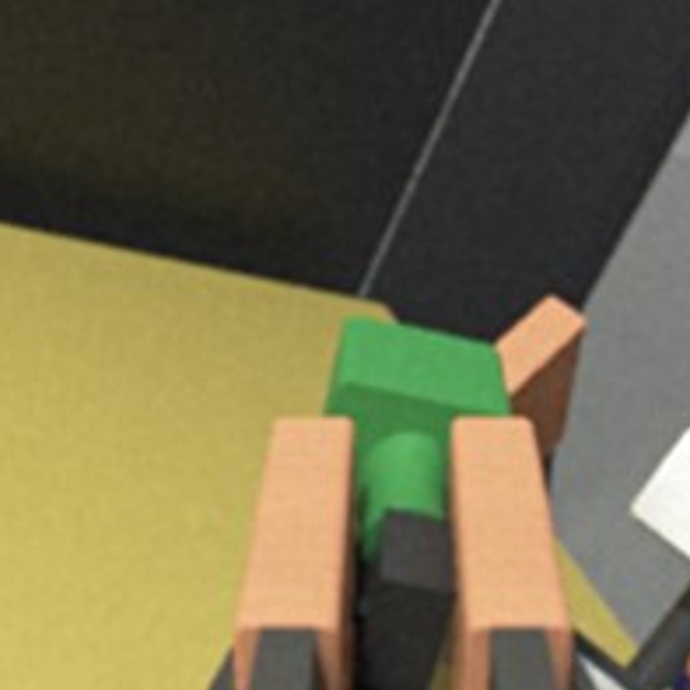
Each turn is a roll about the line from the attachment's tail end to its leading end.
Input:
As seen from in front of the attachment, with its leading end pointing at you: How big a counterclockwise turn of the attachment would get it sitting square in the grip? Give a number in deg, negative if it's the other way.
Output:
-14
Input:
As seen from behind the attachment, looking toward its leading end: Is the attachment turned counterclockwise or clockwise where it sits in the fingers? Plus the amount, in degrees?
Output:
14 degrees clockwise
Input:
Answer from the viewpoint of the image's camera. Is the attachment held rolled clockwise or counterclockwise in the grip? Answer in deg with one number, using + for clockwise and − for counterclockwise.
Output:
14
